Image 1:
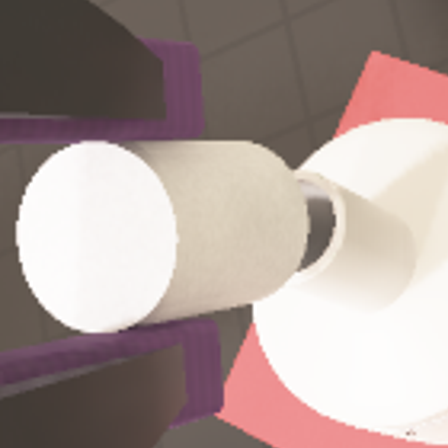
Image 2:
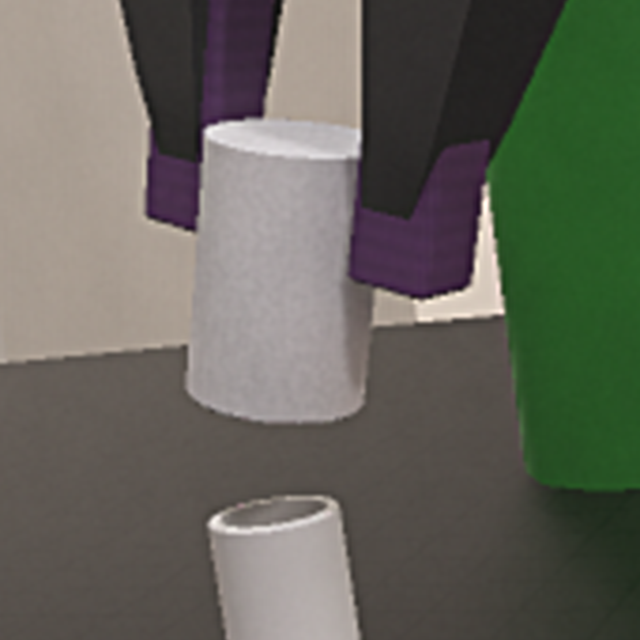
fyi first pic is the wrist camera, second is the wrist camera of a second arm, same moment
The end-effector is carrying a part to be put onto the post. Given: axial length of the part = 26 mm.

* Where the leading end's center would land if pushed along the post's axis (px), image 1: [293, 247]
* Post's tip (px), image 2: [272, 512]

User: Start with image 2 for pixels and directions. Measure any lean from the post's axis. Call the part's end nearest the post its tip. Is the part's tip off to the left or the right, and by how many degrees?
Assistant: The left, 13°

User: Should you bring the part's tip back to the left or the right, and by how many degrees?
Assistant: The right, 13°
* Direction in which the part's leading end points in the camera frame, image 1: [0.41, -0.04, 0.91]
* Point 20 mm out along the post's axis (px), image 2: [242, 321]
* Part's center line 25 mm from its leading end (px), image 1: [102, 237]
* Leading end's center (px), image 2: [274, 394]

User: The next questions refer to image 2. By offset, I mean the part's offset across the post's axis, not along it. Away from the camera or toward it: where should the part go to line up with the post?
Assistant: Away from it

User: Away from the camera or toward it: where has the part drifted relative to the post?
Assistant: Toward it
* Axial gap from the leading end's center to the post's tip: 12.3 mm

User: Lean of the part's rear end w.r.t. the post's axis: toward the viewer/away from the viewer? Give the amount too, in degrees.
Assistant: Toward, 10°

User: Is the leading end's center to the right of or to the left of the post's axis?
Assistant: Right

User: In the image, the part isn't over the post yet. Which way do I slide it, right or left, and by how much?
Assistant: Left, 2.0 mm
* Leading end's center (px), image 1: [236, 222]
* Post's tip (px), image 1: [293, 225]
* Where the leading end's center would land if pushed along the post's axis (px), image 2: [292, 513]
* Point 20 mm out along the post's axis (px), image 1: [197, 182]
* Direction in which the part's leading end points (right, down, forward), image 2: [-0.05, 0.94, 0.34]

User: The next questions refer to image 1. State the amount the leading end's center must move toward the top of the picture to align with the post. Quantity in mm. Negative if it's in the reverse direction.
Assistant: +2.2

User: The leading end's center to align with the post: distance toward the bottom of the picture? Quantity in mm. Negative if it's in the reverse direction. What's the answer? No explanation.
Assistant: -2.2
